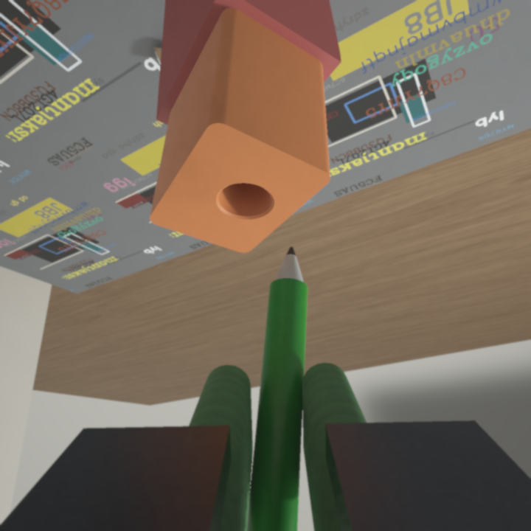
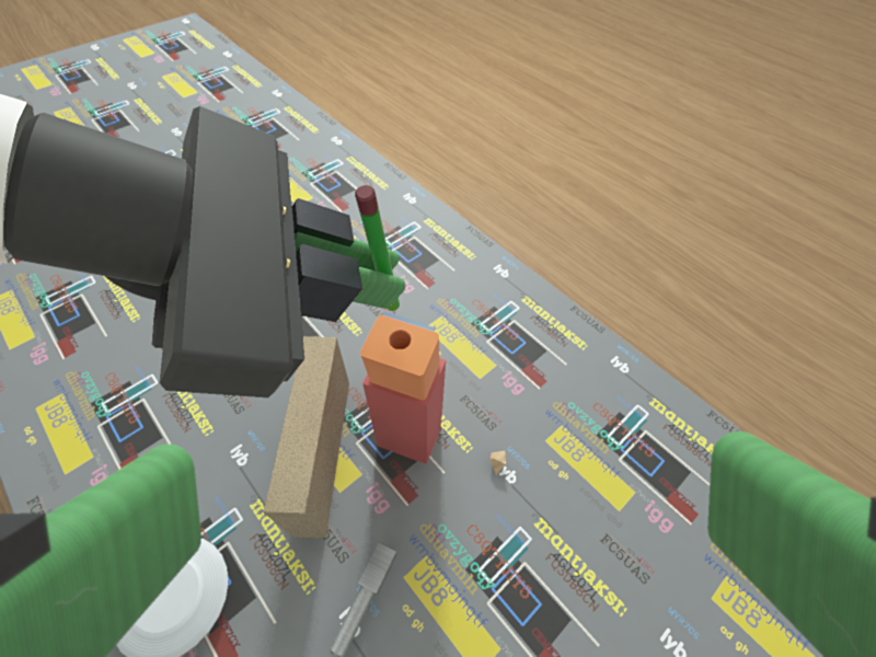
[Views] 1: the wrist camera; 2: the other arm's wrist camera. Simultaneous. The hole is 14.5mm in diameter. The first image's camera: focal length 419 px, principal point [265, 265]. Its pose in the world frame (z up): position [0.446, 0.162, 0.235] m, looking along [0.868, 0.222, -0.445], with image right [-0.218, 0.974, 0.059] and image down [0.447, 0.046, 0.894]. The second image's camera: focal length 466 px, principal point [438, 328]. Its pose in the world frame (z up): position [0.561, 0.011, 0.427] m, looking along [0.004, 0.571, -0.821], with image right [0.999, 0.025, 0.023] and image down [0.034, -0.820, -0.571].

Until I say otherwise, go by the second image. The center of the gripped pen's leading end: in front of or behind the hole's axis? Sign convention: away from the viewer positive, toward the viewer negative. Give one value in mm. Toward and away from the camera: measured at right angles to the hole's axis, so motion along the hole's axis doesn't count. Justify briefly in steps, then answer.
The second image: leading end at [394, 313], hole at [399, 339]
The first image: leading end at [291, 247], hole at [245, 202]
Let g be the gap along the axis, d the offset away from the second image's camera, and s the offset to the right in the second image
s ≈ -0.4 mm
In the second image it looks 17.7 mm out along the axis: 0.48 g + 0.88 d = 17.7
In the first image it looks 10.4 mm out along the axis: 0.79 g - 0.05 d + 0.61 s = 10.4
Solving: g = 14.3 mm, d = 12.3 mm
Final answer: 12.3
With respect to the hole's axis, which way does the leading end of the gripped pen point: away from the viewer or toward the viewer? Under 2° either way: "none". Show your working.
Leading end at [394, 313]
50 mm back along its center line: [384, 271]
If it were straight, that would be at [386, 265]
The difference has a component of 4.8 px toward the viewer
At about 1.45 px/mm, that's 4.8 / 1.45 = 3.3 mm
Its back end leans asin(3.3 / 50) = 4° that way, so its leading end points away from the viewer
Final answer: Away
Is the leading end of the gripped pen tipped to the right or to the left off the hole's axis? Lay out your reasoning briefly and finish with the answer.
Leading end at [394, 313]
50 mm back along its center line: [384, 271]
If it were straight, that would be at [386, 265]
The difference has a component of 2.9 px to the left
At about 1.82 px/mm, that's 2.9 / 1.82 = 1.6 mm
Its back end leans asin(1.6 / 50) = 2° that way, so its leading end points to the right
Final answer: Right
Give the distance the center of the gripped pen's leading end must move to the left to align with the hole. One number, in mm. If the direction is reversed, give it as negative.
-0.4
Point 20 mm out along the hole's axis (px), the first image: [241, 267]
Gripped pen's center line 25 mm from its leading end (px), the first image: [284, 341]
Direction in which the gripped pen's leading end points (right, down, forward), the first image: [0.09, -0.85, 0.52]
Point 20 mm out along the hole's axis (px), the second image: [397, 324]
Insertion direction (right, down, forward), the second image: [0.01, 0.49, 0.87]
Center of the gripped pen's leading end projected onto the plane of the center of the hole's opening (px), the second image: [396, 324]
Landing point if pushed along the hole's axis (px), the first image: [291, 202]
